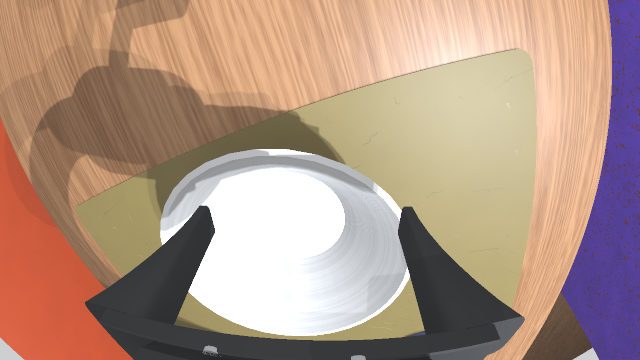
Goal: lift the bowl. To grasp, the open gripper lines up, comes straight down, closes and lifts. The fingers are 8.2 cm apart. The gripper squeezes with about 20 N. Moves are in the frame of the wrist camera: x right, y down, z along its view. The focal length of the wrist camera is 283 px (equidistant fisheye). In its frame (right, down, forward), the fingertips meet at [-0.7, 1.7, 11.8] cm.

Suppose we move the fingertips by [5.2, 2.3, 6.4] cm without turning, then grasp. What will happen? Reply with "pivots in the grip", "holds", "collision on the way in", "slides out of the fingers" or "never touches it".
pivots in the grip

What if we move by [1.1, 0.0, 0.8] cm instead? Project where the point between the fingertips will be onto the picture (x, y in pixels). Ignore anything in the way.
[329, 218]

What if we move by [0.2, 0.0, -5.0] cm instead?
[300, 250]

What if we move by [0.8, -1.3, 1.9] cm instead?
[322, 189]

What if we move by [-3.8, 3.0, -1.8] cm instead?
[206, 299]

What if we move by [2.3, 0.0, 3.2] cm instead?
[349, 212]

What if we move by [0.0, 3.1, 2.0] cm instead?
[306, 274]
